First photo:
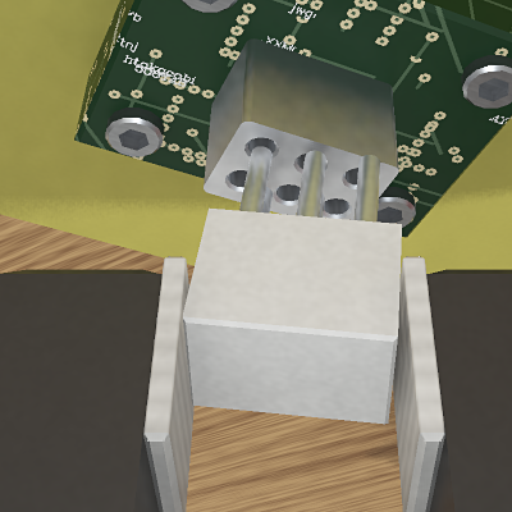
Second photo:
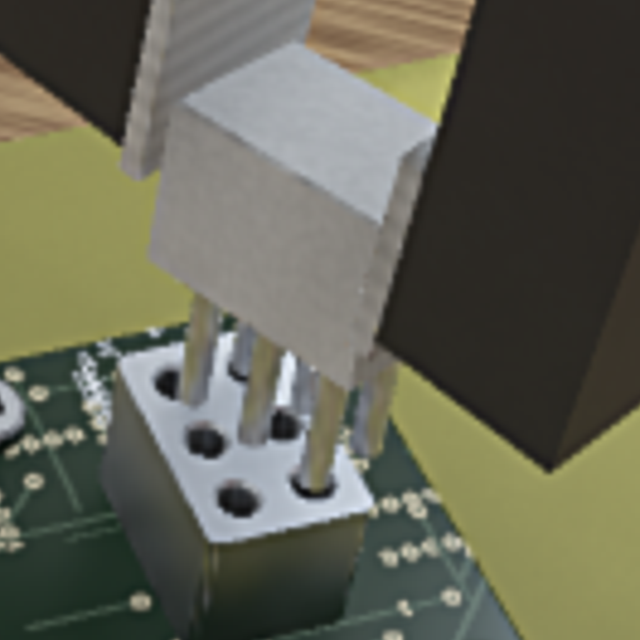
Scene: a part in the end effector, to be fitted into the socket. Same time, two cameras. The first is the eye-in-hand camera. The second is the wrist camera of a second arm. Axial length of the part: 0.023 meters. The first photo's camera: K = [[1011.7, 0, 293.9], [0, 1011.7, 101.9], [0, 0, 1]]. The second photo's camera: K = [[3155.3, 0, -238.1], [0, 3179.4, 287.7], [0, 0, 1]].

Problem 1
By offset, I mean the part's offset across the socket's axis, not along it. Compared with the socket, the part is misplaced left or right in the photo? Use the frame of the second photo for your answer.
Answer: Right
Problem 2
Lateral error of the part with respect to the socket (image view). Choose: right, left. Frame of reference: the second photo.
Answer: Right
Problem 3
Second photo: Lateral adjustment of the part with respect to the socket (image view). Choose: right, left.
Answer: Left
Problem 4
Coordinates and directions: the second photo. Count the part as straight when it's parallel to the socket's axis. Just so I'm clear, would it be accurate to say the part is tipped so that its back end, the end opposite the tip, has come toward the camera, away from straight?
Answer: No
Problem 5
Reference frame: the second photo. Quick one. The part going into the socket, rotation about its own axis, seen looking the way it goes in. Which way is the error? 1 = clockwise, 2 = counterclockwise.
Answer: 2
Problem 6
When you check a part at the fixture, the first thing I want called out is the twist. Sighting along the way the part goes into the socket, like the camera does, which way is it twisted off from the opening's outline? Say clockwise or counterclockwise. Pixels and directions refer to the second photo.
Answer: counterclockwise
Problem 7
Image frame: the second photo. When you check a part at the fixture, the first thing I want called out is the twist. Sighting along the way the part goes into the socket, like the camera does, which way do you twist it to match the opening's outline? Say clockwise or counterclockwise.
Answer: clockwise
